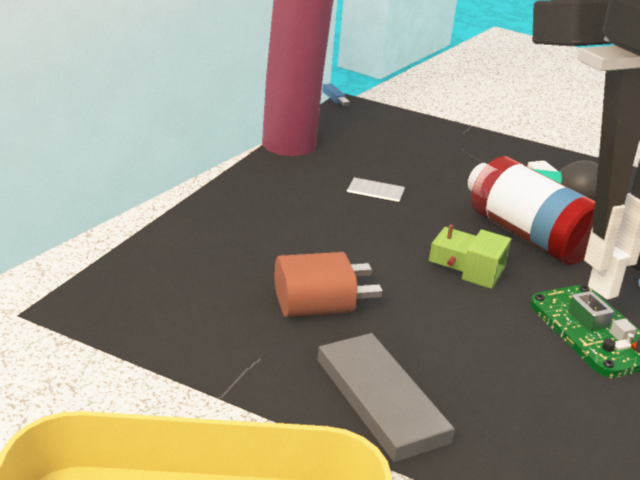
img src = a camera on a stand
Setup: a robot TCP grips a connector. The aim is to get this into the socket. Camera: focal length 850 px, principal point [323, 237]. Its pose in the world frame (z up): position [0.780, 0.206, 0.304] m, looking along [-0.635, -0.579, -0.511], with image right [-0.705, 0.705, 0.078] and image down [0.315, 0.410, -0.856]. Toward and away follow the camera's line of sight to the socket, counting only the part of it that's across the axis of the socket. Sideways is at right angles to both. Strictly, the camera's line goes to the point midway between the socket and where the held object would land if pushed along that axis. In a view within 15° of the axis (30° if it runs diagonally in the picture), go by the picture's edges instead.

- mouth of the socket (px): [592, 302]
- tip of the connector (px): [602, 291]
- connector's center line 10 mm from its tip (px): [607, 275]
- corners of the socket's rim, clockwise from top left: [577, 296], [590, 293], [608, 309], [595, 312]
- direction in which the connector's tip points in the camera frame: [-0.06, 0.87, 0.48]
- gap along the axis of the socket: 10.9 mm
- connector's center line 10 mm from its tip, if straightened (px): [607, 276]
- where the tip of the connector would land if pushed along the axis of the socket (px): [598, 307]
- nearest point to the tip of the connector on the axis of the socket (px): [597, 286]
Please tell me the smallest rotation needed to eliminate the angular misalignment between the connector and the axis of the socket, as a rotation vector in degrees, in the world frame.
[-2, 1, 0]
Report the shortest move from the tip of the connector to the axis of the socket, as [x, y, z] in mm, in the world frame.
[-1.7, -4.2, 0.0]
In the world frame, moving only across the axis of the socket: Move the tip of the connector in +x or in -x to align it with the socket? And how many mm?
-x, 1.7 mm
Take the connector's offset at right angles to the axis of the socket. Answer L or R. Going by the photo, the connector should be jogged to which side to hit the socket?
L
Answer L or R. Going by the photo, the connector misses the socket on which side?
R
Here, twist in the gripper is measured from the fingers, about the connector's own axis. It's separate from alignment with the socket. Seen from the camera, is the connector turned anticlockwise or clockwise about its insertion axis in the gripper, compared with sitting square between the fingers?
Anticlockwise
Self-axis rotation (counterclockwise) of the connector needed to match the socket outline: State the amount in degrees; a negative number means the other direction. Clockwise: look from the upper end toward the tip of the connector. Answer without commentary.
-7
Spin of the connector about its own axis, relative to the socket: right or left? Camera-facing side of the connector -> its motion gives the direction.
right
